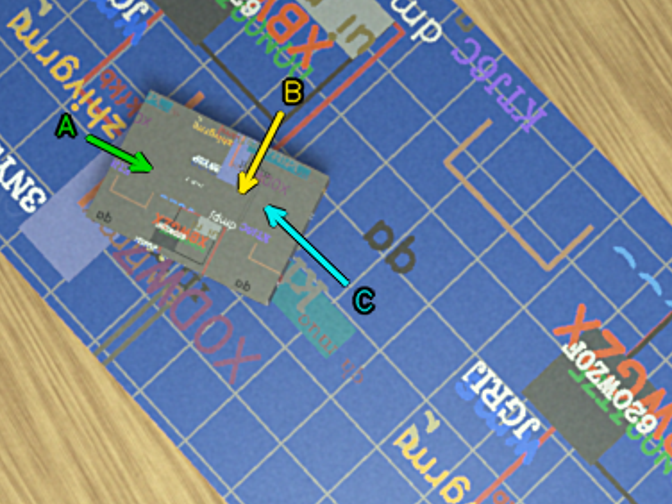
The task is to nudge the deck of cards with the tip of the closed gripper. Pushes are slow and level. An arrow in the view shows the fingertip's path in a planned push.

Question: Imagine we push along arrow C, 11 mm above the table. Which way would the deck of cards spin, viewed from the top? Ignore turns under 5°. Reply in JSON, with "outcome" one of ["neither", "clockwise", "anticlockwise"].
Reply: {"outcome": "anticlockwise"}
